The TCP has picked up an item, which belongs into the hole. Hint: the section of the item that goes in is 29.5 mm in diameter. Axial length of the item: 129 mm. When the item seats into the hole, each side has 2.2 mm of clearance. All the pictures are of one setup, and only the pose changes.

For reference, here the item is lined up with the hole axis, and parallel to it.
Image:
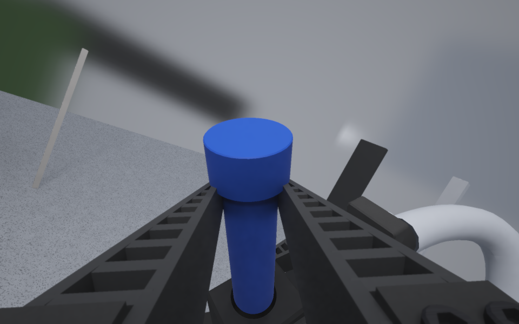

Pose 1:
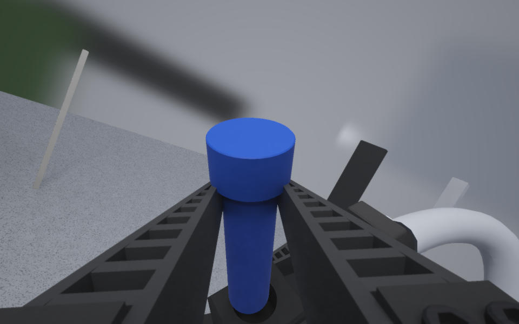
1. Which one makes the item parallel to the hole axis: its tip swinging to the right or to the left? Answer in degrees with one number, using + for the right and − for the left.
2

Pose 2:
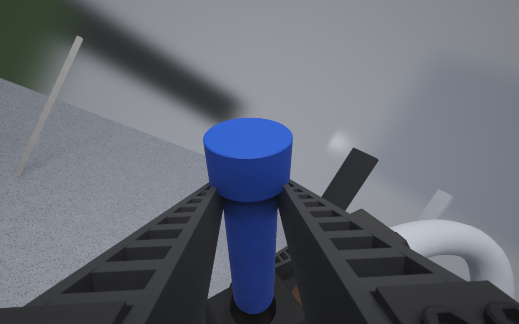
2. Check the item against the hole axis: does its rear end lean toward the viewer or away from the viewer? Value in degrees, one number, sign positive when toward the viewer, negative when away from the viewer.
1
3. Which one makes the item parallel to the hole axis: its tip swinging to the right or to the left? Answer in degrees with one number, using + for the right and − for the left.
-4

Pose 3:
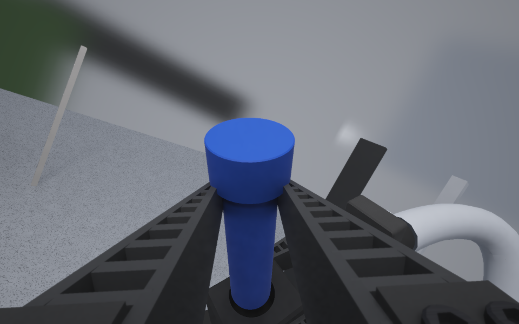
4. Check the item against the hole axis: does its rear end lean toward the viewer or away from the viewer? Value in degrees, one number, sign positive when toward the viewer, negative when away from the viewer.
2
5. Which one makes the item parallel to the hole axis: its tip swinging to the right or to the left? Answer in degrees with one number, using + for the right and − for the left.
1

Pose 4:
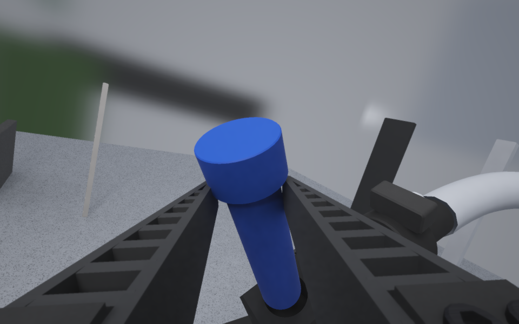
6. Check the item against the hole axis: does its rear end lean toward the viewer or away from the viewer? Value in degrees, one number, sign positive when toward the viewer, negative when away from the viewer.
1
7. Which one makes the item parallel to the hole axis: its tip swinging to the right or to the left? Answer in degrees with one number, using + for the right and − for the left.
0
